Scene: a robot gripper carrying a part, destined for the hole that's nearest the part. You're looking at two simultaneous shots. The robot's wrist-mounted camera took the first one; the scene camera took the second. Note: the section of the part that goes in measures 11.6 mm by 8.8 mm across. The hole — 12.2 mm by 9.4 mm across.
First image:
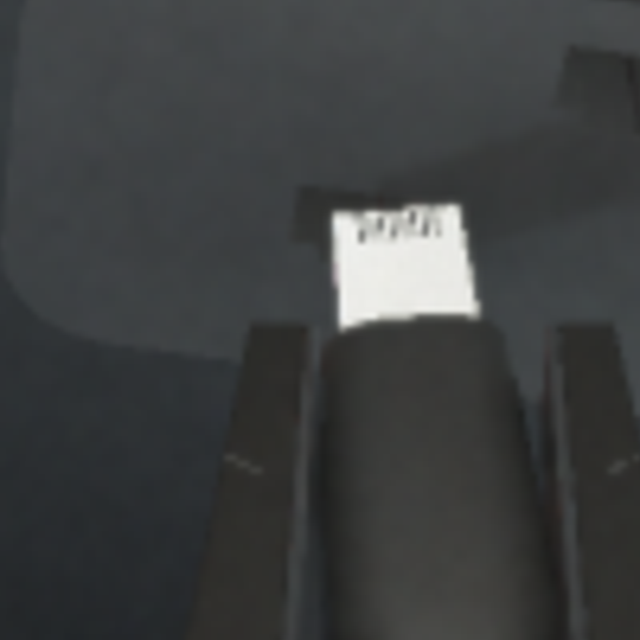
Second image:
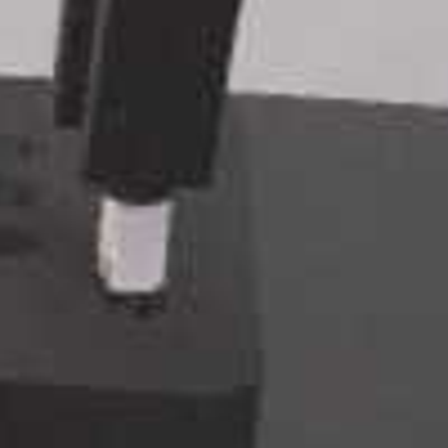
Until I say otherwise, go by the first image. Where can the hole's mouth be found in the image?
(357, 222)
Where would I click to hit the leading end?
(396, 234)
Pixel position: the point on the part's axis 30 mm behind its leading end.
(432, 508)
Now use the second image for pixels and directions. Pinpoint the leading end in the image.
(125, 280)
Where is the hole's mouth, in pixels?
(130, 301)
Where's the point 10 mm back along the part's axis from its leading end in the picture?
(130, 221)
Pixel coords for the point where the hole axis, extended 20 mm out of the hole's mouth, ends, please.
(141, 185)
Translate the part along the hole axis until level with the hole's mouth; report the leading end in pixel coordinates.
(124, 291)
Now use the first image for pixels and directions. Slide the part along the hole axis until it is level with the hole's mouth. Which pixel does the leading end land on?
(396, 220)
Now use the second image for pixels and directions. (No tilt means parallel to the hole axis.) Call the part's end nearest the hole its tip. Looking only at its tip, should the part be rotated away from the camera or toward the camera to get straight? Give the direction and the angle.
Away from the camera, 6°
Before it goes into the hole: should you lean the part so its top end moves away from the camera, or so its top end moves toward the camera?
toward
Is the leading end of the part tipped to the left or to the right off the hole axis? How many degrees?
right, 1 degree
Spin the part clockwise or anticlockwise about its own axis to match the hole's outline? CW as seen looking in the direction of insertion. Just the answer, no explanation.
clockwise
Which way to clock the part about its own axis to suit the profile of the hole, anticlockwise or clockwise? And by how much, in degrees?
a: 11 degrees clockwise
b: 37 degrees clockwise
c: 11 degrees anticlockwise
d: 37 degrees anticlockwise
a
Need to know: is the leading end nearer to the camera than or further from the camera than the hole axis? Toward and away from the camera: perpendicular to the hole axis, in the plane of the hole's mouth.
further
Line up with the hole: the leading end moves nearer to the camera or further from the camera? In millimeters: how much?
nearer, 3.6 mm
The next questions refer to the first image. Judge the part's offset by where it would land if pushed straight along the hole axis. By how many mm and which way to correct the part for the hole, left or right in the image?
3.7 mm left
